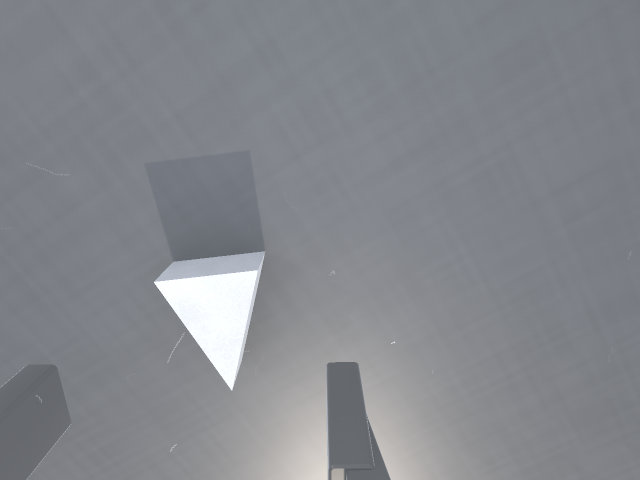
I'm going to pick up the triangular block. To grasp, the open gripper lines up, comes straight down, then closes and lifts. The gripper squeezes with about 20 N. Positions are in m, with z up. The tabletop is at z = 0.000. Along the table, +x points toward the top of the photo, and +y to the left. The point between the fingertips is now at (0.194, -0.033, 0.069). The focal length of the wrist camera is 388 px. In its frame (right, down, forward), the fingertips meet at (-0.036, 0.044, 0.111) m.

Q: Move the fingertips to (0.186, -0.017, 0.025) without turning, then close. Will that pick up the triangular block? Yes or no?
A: No
